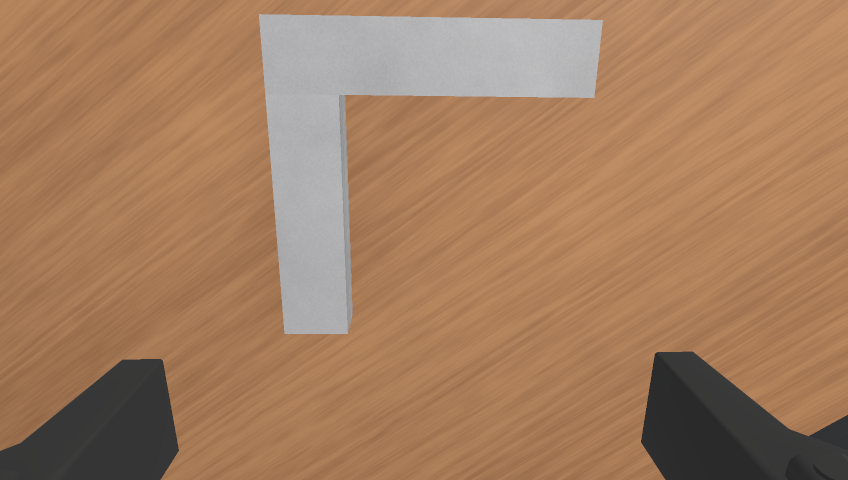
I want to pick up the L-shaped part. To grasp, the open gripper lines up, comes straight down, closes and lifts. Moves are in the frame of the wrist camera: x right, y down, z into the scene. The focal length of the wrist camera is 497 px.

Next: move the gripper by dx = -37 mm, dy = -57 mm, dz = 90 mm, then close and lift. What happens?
The fingers miss it, and close on air.

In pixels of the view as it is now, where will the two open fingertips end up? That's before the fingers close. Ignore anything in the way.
(194, 157) and (428, 156)
